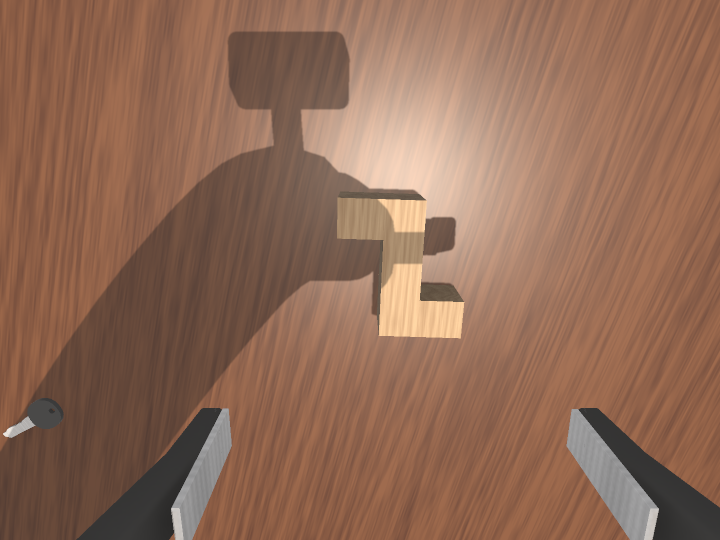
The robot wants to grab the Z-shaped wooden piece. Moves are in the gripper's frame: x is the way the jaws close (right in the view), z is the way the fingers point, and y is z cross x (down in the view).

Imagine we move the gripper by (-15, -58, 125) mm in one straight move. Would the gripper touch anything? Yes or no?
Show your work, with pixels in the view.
Path of the gripper's tip: (399, 426) to (349, 167)
Height above the table: 164 mm to 39 mm
Nothing is in the way.
Answer: No
